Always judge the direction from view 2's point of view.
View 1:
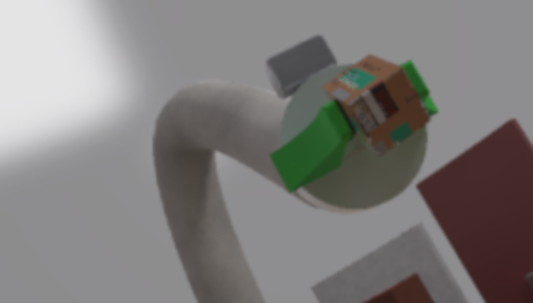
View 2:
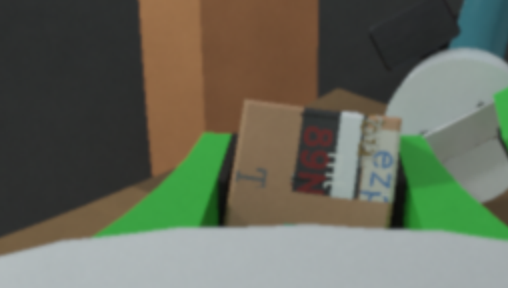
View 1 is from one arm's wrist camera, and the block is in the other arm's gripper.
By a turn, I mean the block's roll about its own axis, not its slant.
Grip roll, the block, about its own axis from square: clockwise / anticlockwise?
Clockwise
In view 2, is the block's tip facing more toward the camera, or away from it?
Away
